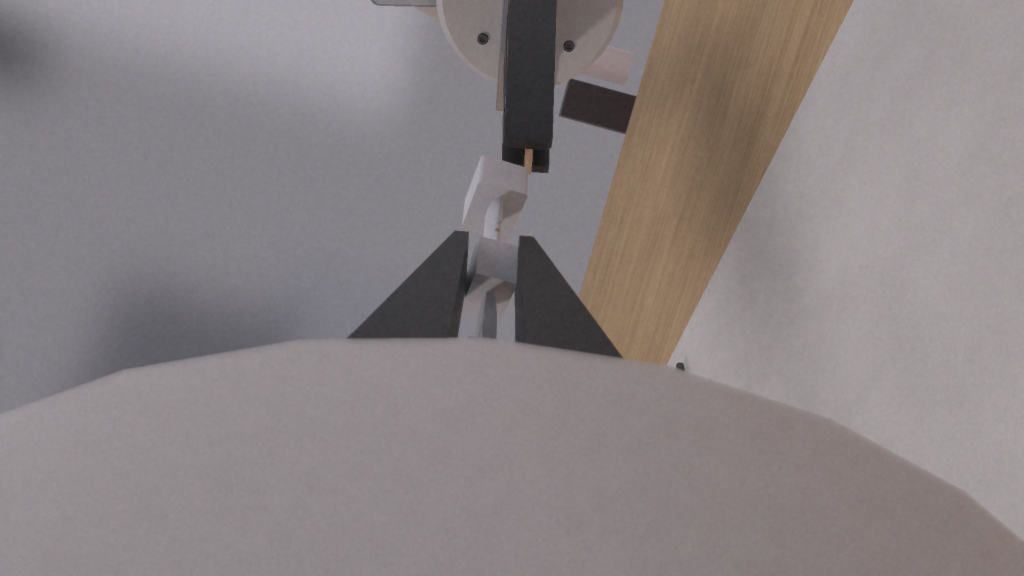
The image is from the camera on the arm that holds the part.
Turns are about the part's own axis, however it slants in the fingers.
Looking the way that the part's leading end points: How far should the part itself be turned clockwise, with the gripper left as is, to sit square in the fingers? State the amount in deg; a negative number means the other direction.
-15
